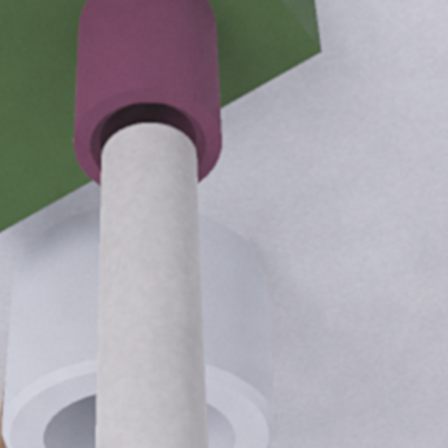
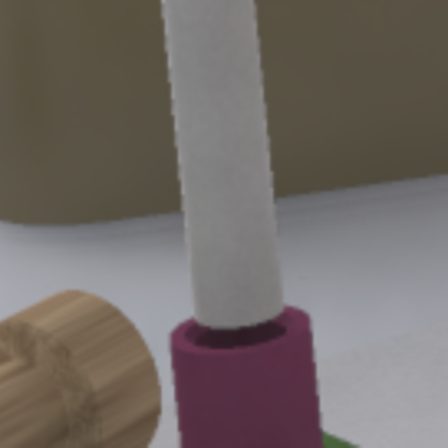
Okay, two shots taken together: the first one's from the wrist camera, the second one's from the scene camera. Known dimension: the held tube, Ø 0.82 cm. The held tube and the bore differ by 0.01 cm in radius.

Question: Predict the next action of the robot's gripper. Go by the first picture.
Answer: It's lined up and straight, so push it straight in.

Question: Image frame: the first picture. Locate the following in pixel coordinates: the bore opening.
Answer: [147, 146]

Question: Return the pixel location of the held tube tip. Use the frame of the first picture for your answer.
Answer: [149, 159]

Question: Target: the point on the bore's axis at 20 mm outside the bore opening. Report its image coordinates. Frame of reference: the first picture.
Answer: [149, 330]

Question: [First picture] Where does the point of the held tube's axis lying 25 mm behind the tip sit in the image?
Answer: [151, 401]

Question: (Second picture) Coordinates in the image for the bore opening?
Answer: [240, 328]

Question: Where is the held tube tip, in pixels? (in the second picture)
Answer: [239, 311]

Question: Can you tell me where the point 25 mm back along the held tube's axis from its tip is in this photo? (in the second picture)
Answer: [212, 47]

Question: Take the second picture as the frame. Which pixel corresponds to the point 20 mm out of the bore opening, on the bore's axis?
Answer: [218, 118]

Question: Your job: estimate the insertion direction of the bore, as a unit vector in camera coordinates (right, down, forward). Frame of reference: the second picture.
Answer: [0.08, 0.99, 0.14]

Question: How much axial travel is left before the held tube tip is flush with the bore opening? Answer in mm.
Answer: 1.6 mm

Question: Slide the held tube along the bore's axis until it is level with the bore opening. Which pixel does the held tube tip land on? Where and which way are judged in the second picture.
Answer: [241, 328]

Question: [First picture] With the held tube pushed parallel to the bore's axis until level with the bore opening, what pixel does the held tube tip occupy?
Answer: [149, 145]

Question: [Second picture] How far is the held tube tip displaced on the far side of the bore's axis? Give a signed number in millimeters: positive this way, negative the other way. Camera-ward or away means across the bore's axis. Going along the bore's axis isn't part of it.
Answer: 0.1
